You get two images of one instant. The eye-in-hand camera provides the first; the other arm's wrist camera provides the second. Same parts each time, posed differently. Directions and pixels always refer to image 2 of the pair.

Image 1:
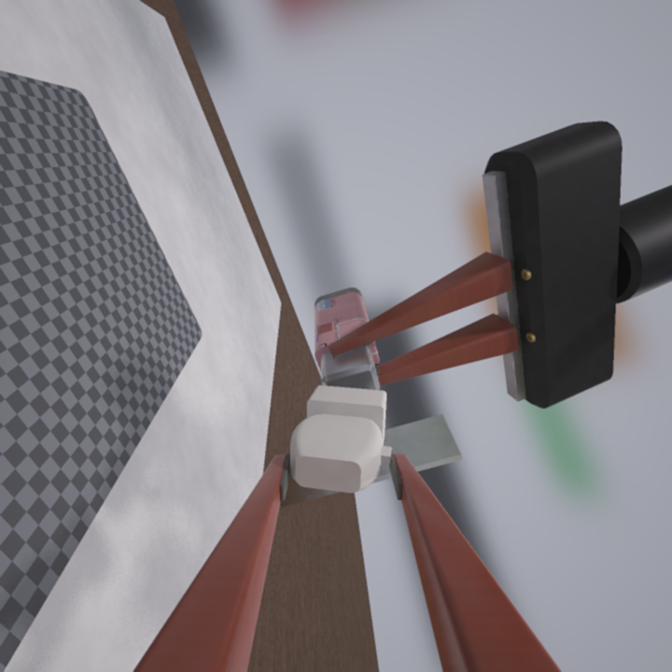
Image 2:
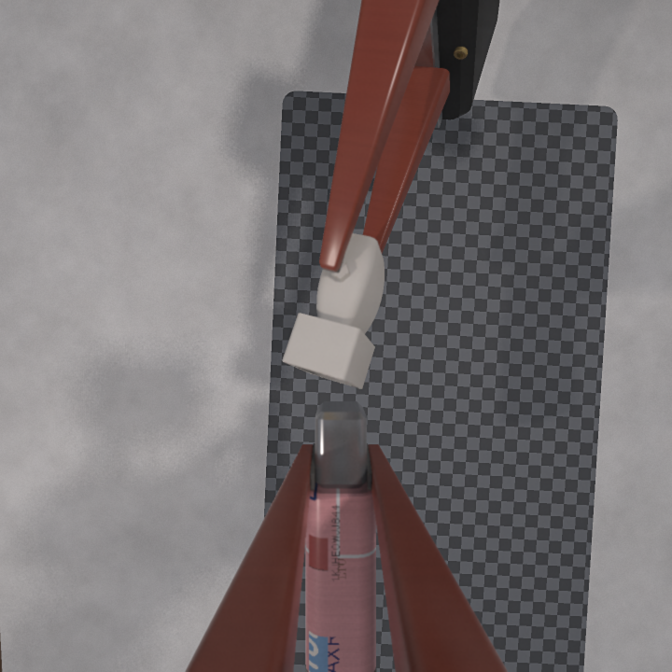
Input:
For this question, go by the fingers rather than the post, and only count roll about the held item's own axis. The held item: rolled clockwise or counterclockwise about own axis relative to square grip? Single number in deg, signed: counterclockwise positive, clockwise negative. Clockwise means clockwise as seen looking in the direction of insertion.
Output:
-1

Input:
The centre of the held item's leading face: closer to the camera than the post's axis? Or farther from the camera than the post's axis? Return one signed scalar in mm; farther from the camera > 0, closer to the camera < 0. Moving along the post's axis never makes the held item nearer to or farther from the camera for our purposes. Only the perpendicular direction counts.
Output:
2.7

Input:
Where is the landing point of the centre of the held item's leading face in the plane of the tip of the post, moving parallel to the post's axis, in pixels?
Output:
(324, 404)

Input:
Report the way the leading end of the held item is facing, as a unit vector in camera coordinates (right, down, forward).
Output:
[-0.30, 0.94, -0.14]

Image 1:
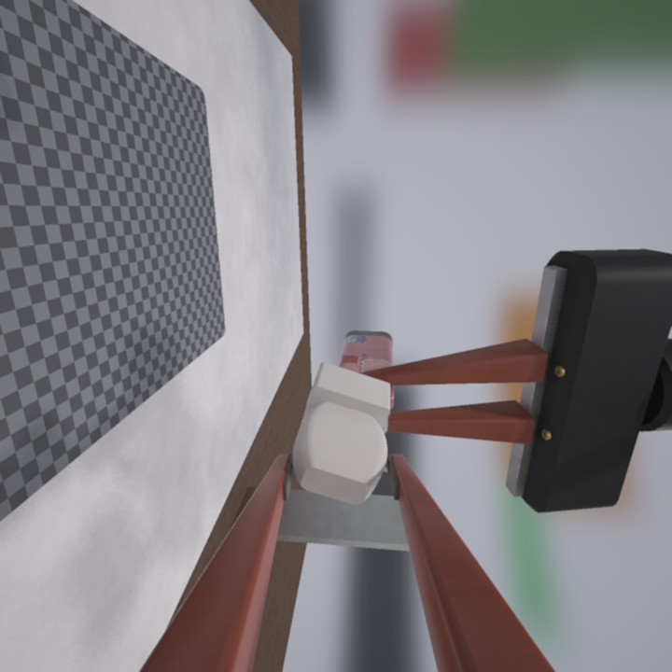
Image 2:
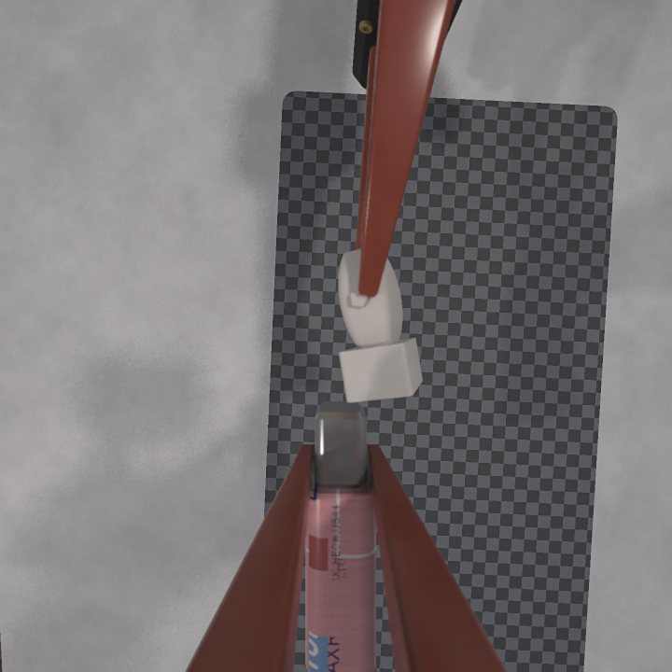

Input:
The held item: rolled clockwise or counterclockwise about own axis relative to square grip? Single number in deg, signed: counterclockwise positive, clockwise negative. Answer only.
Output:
-17

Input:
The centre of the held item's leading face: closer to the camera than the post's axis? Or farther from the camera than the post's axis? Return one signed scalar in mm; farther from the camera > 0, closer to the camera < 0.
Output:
6.0

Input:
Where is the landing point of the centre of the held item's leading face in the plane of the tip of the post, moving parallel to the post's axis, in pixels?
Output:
(387, 403)

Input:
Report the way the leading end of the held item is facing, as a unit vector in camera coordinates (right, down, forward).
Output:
[0.16, 0.99, 0.00]

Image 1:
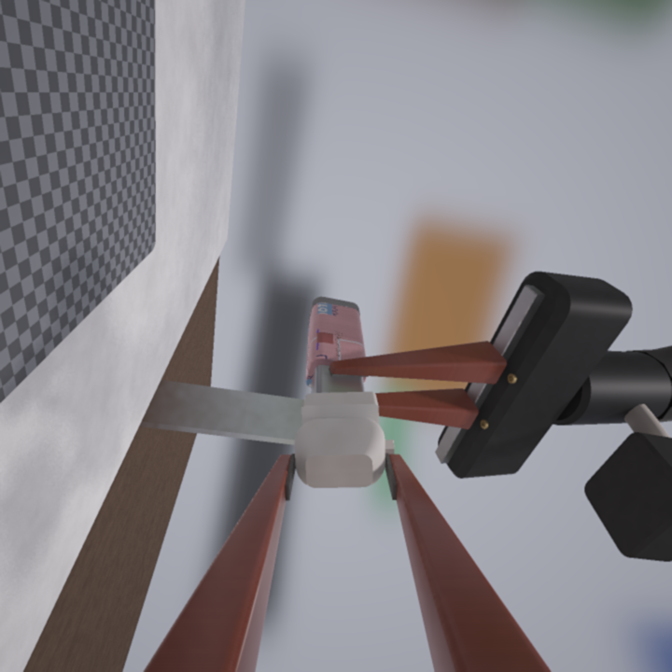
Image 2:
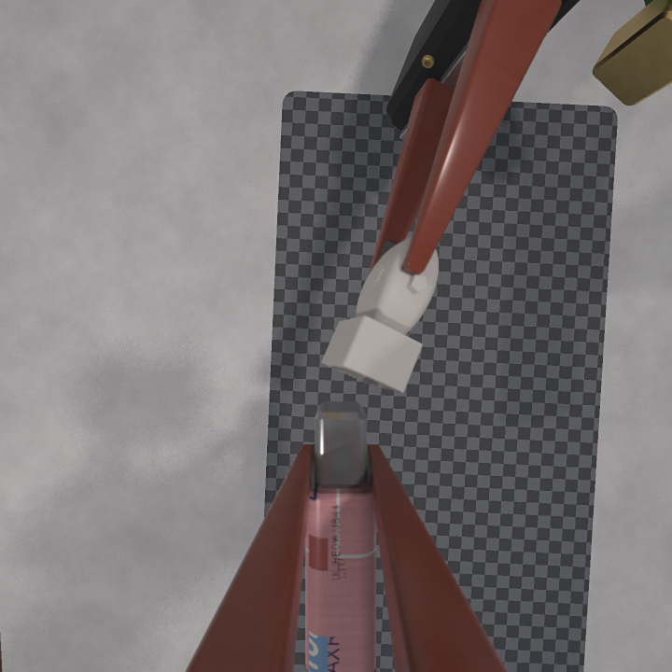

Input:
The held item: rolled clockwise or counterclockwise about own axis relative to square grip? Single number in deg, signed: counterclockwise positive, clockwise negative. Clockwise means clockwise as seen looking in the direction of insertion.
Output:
2

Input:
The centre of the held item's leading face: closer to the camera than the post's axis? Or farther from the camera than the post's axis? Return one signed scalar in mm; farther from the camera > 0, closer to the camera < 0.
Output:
0.6

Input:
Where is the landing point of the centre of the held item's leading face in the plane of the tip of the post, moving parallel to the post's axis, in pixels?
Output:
(358, 406)

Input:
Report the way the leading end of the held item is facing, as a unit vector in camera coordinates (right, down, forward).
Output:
[-0.40, 0.91, -0.14]

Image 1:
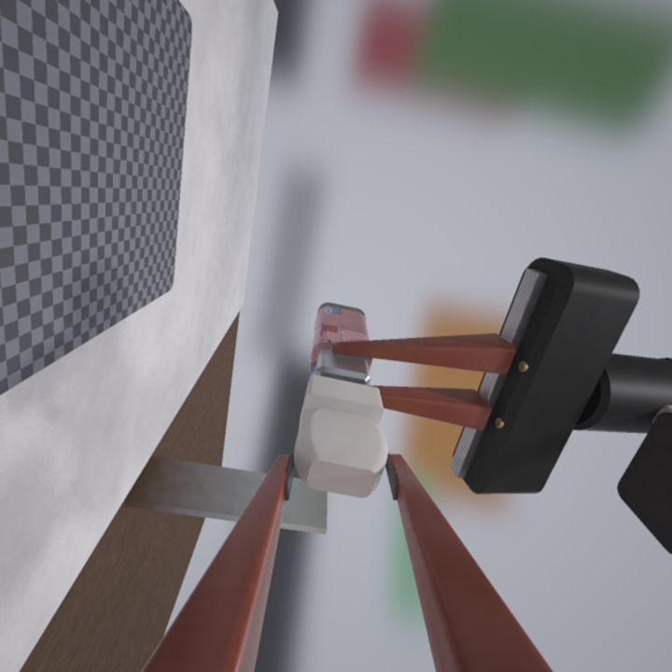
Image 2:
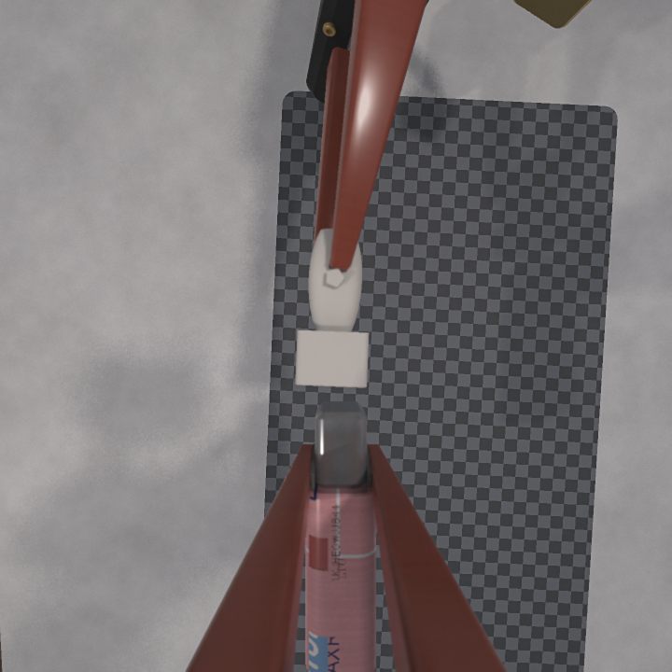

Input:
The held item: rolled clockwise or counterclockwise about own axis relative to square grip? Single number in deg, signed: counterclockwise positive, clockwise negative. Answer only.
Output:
-13

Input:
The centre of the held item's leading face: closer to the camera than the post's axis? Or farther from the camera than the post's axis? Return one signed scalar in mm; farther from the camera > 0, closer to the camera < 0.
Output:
0.2

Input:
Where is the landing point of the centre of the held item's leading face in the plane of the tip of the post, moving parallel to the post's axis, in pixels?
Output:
(332, 406)

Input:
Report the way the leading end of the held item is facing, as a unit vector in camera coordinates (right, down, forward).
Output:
[-0.04, 1.00, 0.00]

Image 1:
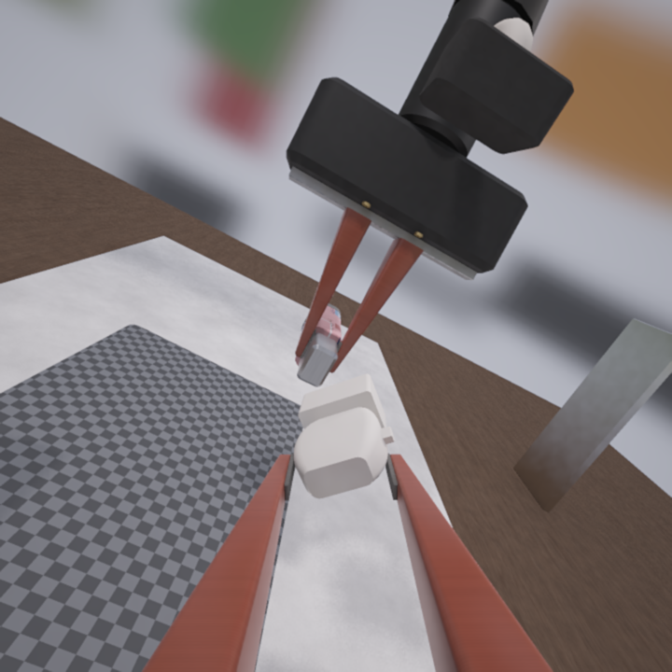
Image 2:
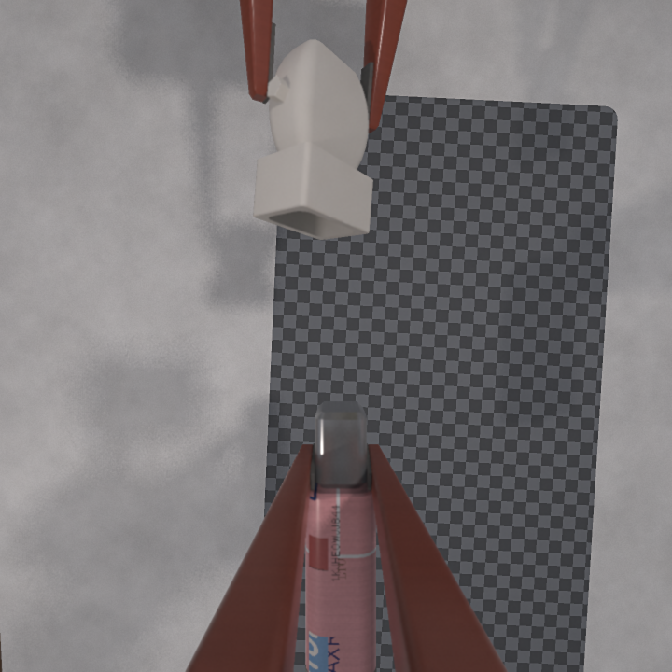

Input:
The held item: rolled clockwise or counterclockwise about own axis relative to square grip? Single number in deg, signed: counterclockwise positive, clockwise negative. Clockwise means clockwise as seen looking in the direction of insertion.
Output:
21

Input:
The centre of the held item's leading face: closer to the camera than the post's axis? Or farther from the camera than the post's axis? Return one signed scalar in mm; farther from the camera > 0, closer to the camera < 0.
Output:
-13.5

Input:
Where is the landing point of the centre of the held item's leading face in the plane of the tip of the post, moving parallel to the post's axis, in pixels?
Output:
(313, 414)

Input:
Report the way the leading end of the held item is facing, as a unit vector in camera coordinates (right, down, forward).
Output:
[-0.08, 1.00, 0.00]
